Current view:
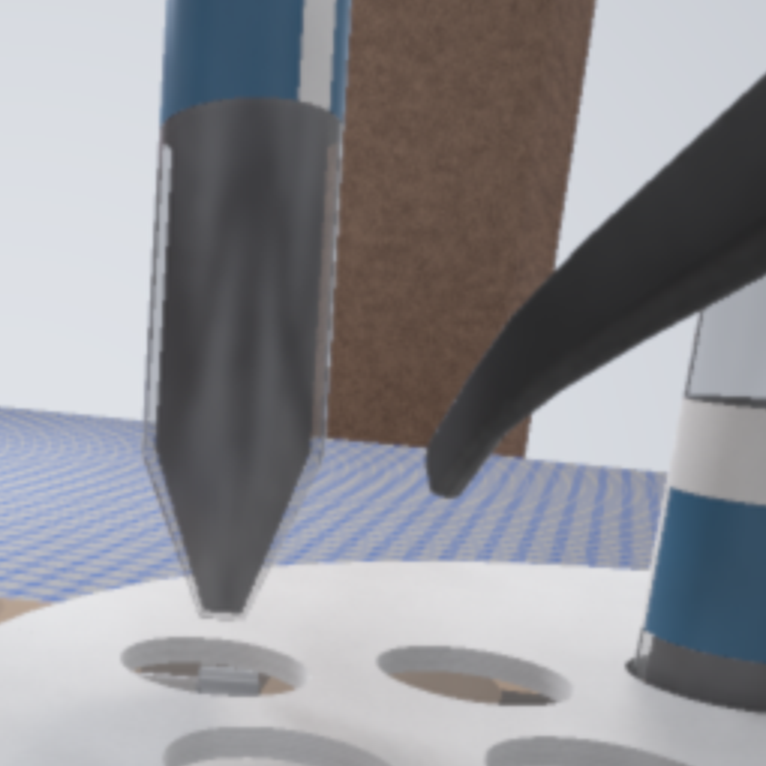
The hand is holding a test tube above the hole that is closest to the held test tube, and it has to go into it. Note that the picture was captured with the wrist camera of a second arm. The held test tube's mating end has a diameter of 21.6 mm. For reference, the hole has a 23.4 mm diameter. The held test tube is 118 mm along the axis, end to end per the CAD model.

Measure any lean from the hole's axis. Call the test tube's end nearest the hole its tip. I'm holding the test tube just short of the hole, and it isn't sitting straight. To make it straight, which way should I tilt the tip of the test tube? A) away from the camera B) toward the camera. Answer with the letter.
A

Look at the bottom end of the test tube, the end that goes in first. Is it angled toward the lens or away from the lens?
toward

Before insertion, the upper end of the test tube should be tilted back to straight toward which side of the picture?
Right

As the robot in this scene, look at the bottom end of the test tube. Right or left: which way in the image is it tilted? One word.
right

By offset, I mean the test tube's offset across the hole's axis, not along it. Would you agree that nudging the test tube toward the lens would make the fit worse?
Yes

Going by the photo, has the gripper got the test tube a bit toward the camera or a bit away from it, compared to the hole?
A bit toward the camera, 3.9 mm.

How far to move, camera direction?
3.9 mm away from the camera.
